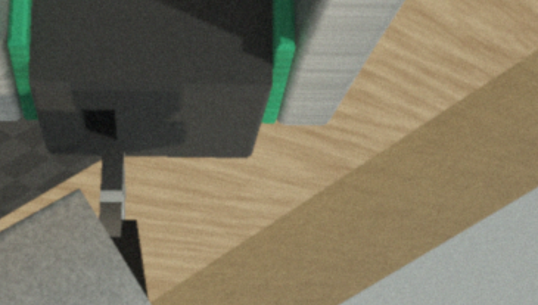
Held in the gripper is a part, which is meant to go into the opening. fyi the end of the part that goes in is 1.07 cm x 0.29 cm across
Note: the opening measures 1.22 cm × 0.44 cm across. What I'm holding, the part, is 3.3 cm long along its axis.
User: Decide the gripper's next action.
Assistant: Swing the part's back end 17° to the far side, pivoting on its leading end. Shift the part 2.2 mm left and 7.9 mm to the near side. Then guide it straight in.

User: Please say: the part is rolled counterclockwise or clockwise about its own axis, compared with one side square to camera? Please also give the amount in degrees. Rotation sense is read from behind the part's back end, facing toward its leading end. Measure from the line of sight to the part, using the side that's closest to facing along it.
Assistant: Counterclockwise, 3°

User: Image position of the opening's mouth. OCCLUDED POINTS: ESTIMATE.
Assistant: (99, 125)

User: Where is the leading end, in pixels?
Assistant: (114, 167)

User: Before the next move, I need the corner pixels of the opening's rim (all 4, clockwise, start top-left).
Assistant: (80, 109), (115, 109), (117, 139), (84, 139)

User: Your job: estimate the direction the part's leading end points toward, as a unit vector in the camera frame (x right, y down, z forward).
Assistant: [0.03, -0.88, 0.48]

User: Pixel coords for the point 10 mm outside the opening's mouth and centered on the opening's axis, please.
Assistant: (97, 199)

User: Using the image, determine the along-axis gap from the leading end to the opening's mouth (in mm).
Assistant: 3.3 mm

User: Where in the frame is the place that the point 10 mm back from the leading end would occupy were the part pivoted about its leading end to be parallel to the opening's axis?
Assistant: (112, 238)

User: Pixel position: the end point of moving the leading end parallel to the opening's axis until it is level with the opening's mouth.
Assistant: (115, 144)
